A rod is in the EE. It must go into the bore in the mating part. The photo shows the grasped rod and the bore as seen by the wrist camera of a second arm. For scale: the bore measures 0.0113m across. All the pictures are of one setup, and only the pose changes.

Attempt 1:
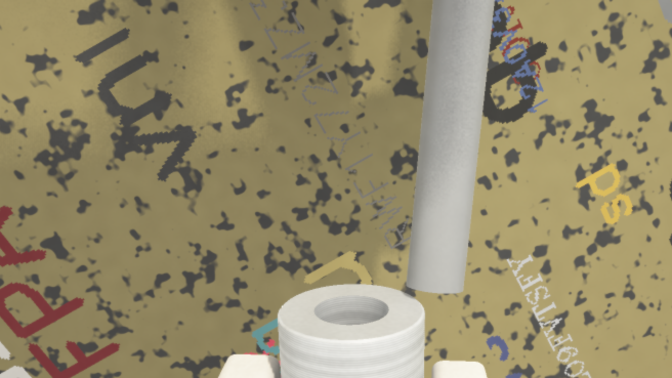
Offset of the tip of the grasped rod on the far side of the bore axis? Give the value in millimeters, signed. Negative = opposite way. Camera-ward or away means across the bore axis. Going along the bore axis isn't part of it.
6.5
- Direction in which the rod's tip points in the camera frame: [-0.09, 0.98, 0.17]

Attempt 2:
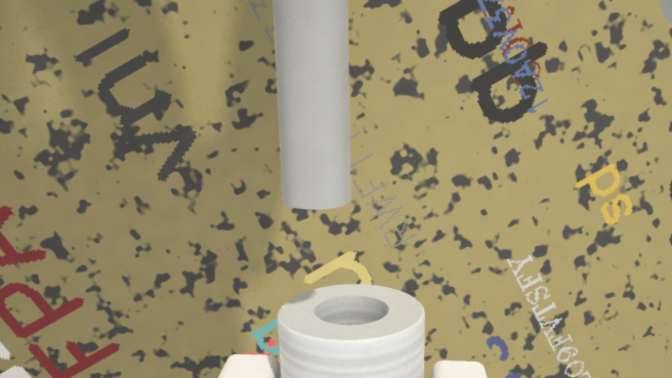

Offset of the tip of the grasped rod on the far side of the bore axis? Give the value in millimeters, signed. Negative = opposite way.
-5.3
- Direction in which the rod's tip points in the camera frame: [-0.01, 0.94, 0.35]

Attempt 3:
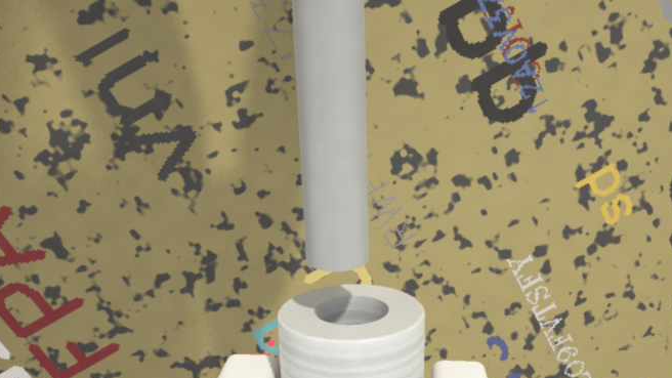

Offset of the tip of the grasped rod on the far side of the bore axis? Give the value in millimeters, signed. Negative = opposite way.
-0.2
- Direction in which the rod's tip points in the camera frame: [-0.01, 0.92, 0.40]

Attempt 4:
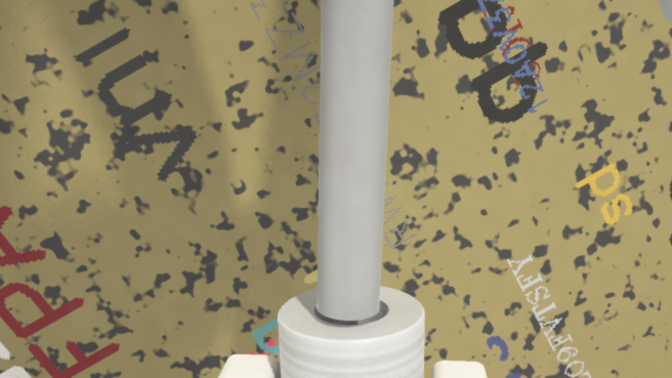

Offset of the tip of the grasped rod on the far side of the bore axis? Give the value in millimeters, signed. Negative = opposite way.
-2.8
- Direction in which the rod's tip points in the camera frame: [-0.06, 0.94, 0.34]

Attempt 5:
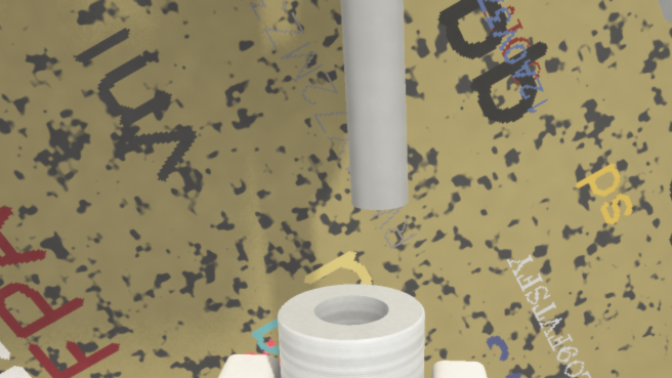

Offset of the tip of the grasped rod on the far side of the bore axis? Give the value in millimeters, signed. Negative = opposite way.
12.4
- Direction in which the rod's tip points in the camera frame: [0.02, 0.94, 0.35]

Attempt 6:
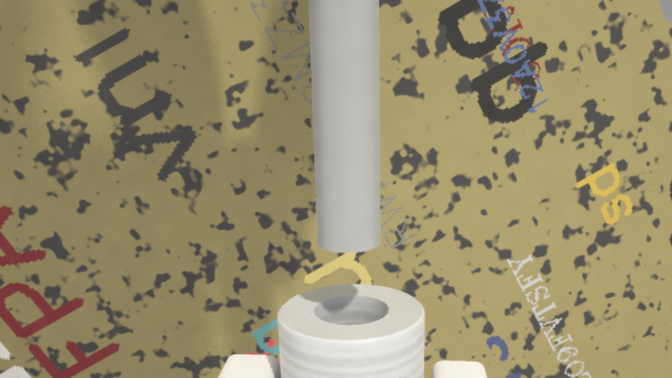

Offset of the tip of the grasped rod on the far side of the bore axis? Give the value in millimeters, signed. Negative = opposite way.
0.0
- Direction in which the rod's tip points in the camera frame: [-0.01, 0.94, 0.35]
